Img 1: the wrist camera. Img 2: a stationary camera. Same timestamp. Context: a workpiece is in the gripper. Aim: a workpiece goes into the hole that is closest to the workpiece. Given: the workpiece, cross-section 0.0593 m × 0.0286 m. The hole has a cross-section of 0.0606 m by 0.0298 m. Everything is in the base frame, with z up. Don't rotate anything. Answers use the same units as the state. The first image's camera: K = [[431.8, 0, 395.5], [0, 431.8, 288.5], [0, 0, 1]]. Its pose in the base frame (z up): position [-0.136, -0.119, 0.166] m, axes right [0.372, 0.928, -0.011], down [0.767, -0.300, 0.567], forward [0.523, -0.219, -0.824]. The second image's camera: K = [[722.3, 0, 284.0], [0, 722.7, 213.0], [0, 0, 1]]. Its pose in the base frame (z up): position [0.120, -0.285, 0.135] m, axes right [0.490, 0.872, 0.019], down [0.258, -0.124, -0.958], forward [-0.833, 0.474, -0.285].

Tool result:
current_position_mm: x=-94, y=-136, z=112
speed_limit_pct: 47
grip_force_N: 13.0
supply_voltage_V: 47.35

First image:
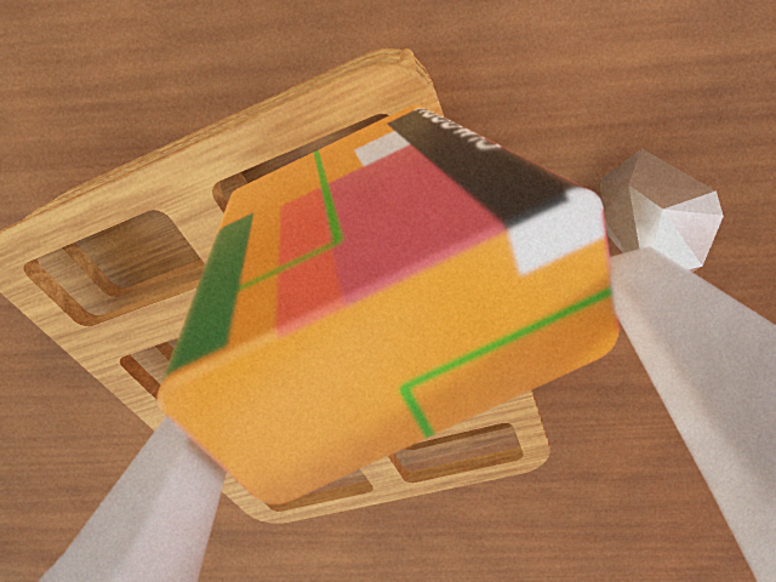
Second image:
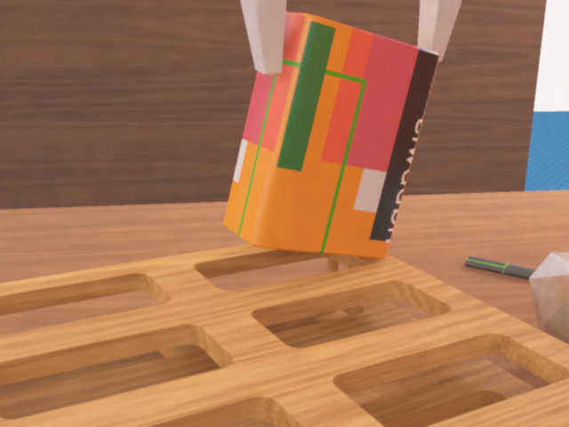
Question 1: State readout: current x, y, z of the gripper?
x=-94, y=-136, z=112
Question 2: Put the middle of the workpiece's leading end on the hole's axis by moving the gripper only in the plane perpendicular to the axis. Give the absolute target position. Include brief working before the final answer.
Now at x=-94, y=-136, z=112
Move by x=0, y=-10, z=0
x: -94 + 0 = -94
y: -136 - 10 = -146
z: 112 + 0 = 112
So: x=-94, y=-146, z=112
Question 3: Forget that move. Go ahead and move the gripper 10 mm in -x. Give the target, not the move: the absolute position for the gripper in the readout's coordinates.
x=-104, y=-136, z=112
